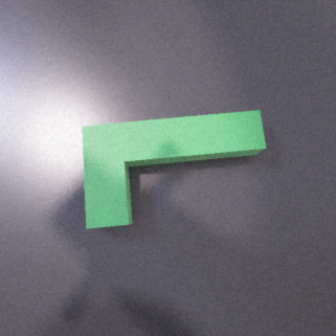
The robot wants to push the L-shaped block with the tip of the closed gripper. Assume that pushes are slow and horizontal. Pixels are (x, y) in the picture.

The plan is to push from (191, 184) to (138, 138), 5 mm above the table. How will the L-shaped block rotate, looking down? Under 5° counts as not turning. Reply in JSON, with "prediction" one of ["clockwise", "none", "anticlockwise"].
{"prediction": "anticlockwise"}
